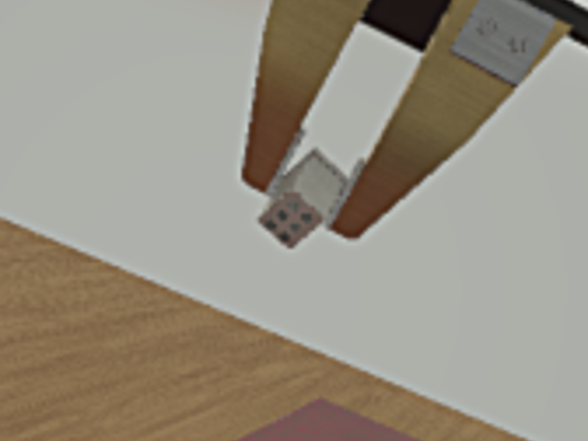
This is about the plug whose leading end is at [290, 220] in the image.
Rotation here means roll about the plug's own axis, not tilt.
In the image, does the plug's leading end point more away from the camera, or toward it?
toward
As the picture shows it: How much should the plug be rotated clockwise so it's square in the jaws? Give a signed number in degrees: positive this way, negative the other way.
-16
